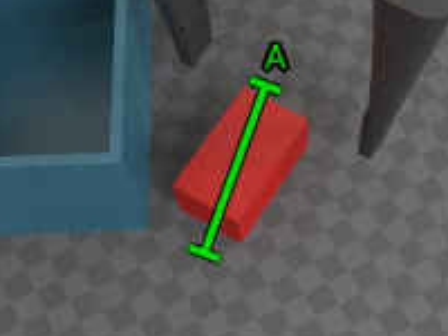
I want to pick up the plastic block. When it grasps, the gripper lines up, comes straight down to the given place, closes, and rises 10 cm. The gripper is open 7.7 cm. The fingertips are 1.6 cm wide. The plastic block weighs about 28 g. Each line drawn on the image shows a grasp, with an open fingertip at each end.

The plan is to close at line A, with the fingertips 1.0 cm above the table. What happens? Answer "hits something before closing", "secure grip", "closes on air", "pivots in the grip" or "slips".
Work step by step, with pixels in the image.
Open fingertips: (204, 253) and (265, 85)
Way in: clear.
The fingers overlap it by 1.1 cm from their tips.
Width at the pads: 5.5 cm
Once gripped, the pads press on it about 5° from head-on.
Weight: about 28 g
Center of mass: (242, 165), 0.3 cm horizontally from the middle of where it's gripped
The pads can hold that.
Answer: secure grip
